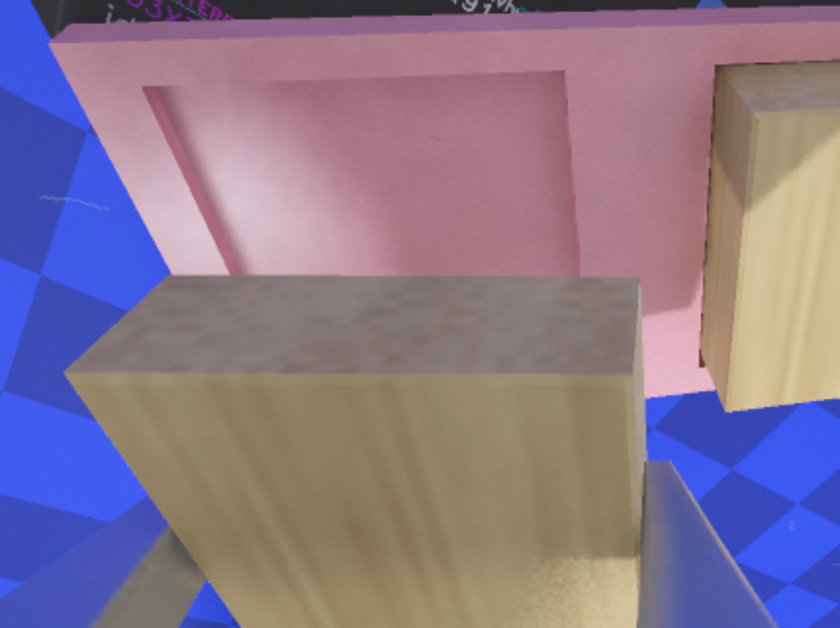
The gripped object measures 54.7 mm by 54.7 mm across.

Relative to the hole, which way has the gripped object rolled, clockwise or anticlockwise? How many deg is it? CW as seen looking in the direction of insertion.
1 degree anticlockwise
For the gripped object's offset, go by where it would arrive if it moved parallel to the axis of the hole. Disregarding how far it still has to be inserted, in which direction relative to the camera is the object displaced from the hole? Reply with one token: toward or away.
away
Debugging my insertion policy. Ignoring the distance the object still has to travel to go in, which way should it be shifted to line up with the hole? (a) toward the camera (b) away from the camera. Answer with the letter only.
a
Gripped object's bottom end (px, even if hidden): (457, 452)
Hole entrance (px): (413, 264)
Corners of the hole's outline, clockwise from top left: (140, 86), (565, 70), (590, 380), (296, 414)
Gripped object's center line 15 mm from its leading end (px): (431, 526)
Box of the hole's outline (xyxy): [140, 70, 590, 414]
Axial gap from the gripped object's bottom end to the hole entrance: 40.9 mm
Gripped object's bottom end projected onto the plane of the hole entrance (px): (451, 301)
